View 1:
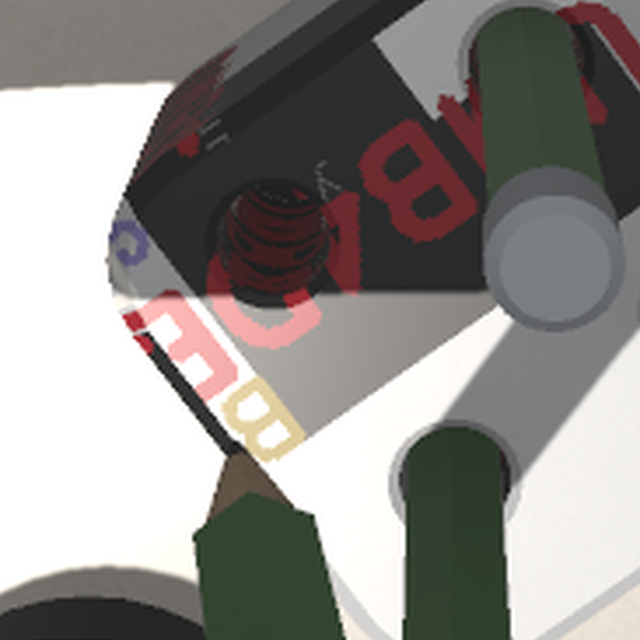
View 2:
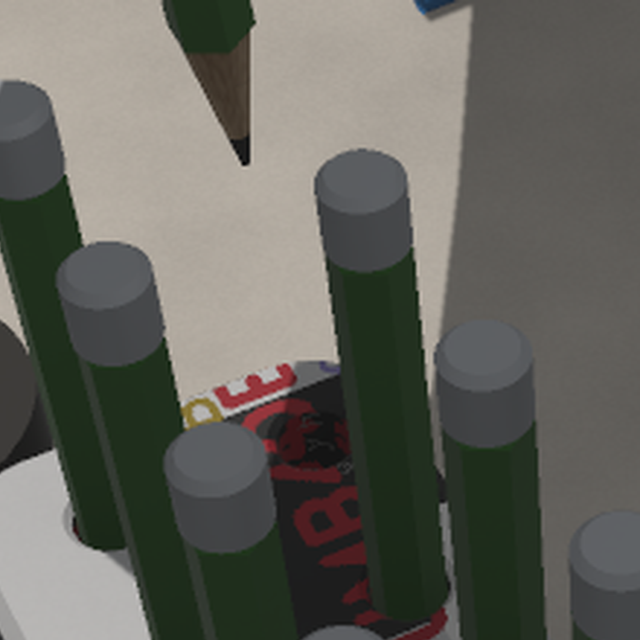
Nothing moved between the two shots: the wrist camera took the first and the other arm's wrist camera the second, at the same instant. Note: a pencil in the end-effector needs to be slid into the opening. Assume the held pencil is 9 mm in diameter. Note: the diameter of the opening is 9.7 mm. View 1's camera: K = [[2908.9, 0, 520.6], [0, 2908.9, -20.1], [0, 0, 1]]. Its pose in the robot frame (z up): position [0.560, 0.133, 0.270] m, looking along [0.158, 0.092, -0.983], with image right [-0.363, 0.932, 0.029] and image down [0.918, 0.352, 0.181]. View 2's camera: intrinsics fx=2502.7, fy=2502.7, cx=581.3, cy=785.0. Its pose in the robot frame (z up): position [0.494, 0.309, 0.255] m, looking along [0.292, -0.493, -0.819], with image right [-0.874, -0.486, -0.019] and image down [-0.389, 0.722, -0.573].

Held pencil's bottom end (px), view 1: (235, 446)
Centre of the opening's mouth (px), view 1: (272, 244)
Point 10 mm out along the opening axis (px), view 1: (265, 277)
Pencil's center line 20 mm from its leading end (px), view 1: (256, 554)
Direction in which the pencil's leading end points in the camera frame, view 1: [-0.16, -0.19, 0.97]
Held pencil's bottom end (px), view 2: (245, 163)
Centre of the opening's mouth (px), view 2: (314, 435)
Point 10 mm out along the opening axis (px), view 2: (305, 377)
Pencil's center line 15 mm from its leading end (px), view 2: (221, 63)
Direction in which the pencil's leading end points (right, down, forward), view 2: [0.05, 0.46, 0.89]
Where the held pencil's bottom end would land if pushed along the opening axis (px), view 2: (290, 431)
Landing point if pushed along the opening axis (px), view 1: (269, 279)
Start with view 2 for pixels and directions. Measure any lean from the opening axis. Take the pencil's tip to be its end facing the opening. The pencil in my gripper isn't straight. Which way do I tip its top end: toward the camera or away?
Away from the camera.
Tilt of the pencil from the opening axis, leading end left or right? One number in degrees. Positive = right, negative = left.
3
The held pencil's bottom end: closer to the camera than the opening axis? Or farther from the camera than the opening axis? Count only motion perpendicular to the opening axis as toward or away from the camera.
Farther
